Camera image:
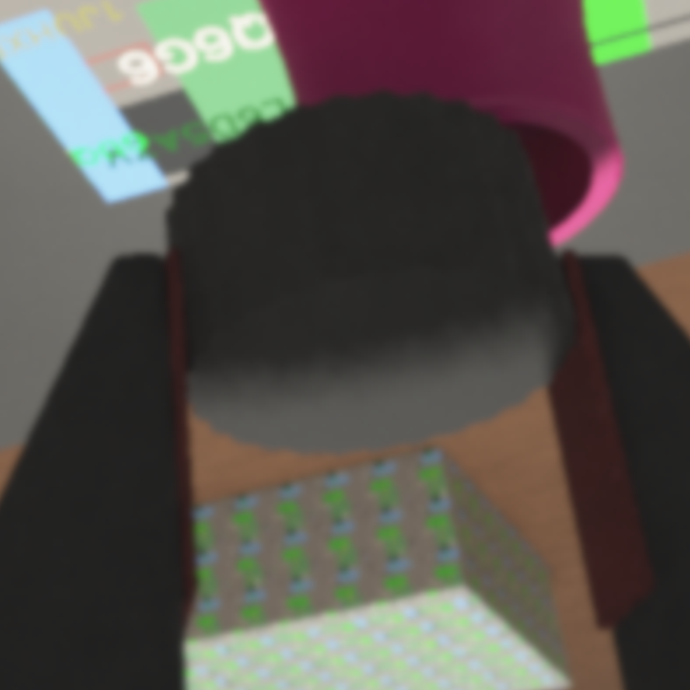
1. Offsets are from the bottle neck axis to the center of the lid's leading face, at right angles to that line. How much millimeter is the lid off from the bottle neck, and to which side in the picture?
11 mm to the left
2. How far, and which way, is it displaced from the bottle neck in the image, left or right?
11 mm left
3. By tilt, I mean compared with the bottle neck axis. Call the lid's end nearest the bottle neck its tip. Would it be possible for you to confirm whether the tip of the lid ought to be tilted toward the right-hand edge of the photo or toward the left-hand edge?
It ought to be tilted toward the right-hand edge.
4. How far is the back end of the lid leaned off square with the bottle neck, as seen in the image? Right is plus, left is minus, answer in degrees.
2°
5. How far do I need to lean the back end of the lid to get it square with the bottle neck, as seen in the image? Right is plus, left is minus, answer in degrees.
-2°
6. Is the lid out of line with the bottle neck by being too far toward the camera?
Yes
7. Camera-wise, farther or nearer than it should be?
Nearer
